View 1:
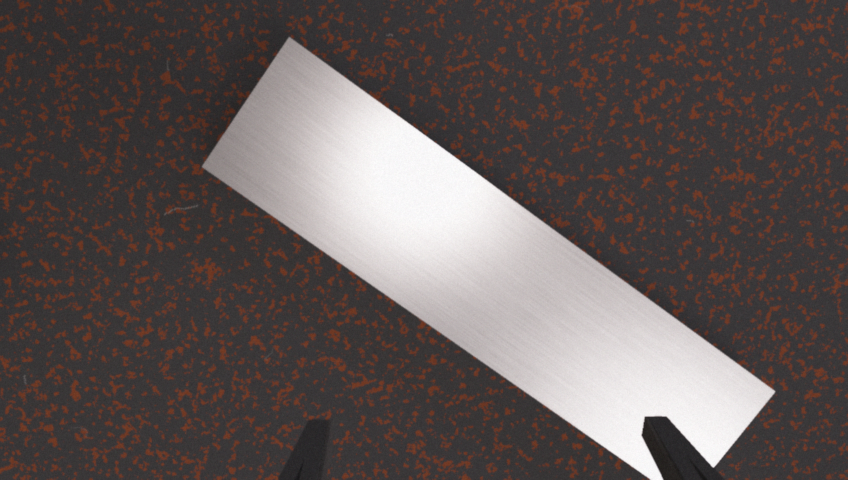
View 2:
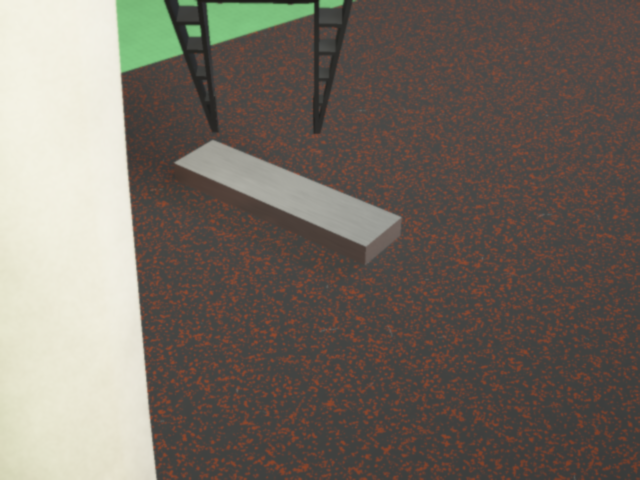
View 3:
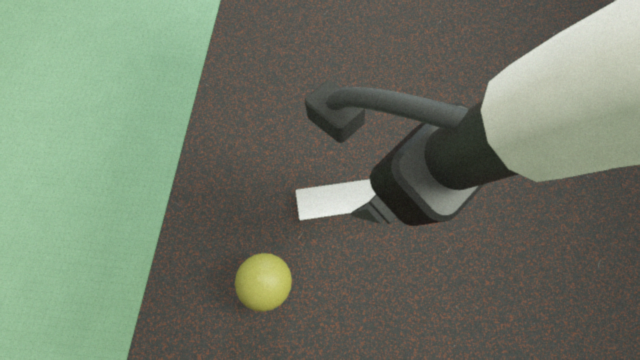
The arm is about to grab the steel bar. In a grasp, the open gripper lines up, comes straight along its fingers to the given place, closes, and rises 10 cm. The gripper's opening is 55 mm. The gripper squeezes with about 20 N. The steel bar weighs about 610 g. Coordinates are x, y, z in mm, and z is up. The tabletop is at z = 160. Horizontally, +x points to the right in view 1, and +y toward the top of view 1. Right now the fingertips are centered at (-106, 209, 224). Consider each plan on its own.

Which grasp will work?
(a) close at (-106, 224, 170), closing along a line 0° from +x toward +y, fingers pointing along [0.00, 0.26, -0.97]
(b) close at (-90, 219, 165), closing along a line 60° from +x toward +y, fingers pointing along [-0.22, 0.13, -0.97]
(b)

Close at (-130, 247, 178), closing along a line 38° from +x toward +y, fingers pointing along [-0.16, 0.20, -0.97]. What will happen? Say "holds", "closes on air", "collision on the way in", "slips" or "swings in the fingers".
closes on air

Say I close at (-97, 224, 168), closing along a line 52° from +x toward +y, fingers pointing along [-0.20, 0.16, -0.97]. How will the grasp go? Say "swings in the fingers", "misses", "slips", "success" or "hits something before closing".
success

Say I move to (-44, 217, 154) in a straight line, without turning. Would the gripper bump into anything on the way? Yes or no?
Yes

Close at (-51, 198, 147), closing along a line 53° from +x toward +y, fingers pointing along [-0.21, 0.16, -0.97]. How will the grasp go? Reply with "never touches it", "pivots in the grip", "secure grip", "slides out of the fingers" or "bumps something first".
bumps something first

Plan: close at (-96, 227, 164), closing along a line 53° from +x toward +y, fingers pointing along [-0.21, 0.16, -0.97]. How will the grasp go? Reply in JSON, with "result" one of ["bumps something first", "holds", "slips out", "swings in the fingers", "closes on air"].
{"result": "holds"}

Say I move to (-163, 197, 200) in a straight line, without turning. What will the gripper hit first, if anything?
Nothing

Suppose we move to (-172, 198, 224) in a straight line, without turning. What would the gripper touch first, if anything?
Nothing

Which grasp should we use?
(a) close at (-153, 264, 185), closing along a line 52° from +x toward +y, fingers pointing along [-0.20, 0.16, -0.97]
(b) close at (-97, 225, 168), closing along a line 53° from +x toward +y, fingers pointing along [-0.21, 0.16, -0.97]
(b)

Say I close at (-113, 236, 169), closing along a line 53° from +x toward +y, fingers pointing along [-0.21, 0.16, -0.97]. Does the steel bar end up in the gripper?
Yes.

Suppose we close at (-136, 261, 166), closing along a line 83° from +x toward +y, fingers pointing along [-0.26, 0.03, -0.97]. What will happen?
A finger hits the steel bar on the way in.
